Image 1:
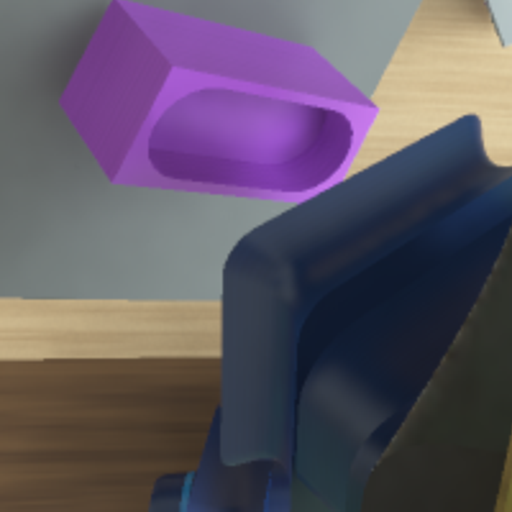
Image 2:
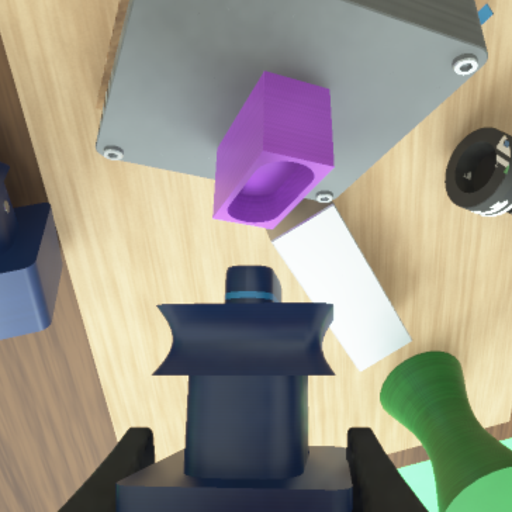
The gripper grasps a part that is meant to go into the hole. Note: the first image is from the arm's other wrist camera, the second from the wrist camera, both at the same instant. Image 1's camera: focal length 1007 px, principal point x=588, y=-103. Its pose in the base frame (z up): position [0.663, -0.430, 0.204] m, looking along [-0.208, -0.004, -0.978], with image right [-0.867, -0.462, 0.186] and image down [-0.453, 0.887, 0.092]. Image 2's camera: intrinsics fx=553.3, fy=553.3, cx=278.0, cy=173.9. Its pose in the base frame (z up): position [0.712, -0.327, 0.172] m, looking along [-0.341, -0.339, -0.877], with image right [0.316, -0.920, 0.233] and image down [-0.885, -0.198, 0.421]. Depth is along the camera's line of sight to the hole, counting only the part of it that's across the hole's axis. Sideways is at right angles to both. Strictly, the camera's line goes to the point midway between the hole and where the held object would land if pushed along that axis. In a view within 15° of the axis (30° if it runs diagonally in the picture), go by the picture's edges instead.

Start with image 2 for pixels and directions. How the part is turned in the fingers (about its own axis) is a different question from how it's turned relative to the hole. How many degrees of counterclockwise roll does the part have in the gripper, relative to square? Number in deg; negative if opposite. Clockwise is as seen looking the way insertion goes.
+5

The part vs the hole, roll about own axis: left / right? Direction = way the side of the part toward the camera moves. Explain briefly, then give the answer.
Across its leading end, its midline runs from x=234, y=276 to x=276, y=275
Matched to the hole, that would run from x=235, y=274 to x=275, y=277
So it's rolled about 28° left
Answer: left

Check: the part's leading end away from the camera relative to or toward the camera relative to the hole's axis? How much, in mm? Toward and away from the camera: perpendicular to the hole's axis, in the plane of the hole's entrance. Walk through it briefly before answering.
Image 2: leading end at x=255, y=276, hole at x=268, y=195
Image 1: leading end at x=319, y=245, hole at x=258, y=142
Let g be the gap along the axis, d the offset away from image 2's camera, and s the offset to the right in image 2
s ≈ -2.8 mm
In image 2 it looks 19.3 mm out along the axis: 0.88 g + 0.47 d + 0.01 s = 19.3
In image 1 it looks -2.8 mm across the axis (right is positive): 0.78 d + 0.63 s = -2.8
Solving: g = 22.7 mm, d = -1.3 mm
Answer: toward, 1.3 mm

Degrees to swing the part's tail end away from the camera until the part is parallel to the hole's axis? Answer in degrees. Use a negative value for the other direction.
-10

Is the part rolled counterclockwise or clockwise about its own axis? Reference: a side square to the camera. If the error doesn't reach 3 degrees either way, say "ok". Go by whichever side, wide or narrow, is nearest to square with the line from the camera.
counterclockwise
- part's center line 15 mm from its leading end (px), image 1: x=394, y=304
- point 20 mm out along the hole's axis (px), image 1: x=322, y=215
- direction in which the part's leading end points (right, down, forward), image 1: [-0.78, -0.33, 0.53]
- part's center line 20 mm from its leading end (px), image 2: x=254, y=365
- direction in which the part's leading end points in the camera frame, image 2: [0.00, -0.94, 0.34]
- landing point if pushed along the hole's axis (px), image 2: x=257, y=192
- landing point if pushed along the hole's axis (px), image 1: x=247, y=160
